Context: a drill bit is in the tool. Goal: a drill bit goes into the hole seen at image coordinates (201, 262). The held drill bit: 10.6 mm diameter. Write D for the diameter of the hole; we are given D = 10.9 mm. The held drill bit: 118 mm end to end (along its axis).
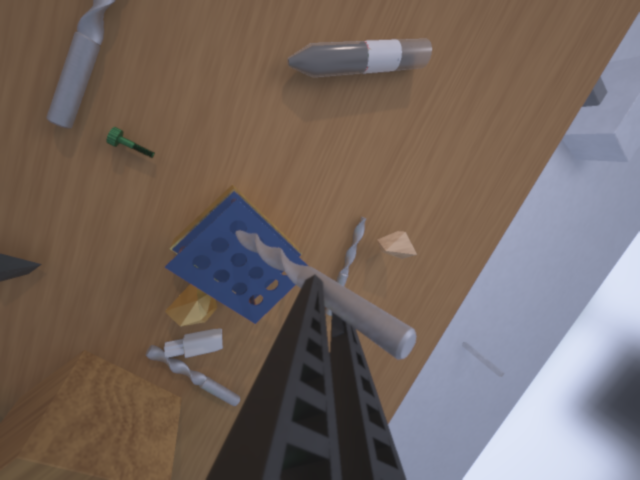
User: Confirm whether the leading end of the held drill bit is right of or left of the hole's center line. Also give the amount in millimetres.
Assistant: 25 mm right
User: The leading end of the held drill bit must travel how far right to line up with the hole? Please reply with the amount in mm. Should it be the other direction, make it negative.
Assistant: -25
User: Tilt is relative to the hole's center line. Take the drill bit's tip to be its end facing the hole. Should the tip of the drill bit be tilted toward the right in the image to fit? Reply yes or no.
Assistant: yes
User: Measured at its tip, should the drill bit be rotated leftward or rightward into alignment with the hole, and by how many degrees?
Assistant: Rightward, 19°
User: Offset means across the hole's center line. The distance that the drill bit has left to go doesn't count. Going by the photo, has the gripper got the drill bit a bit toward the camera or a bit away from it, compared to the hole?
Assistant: A bit toward the camera, 22 mm.
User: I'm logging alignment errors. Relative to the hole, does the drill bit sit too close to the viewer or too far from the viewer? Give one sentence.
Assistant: It sits too close to the viewer.
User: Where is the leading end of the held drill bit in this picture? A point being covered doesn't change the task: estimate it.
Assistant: [242, 235]
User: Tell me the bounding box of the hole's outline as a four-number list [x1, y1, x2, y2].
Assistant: [192, 255, 210, 270]
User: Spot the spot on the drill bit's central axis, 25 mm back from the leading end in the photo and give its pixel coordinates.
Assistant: [262, 248]
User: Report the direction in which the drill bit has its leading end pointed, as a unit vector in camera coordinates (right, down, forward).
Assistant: [-0.67, -0.31, 0.68]
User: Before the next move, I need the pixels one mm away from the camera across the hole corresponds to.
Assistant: 1.4
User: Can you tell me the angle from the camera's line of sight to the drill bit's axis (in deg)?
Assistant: 30
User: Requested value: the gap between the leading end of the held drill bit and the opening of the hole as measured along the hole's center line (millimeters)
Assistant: 11
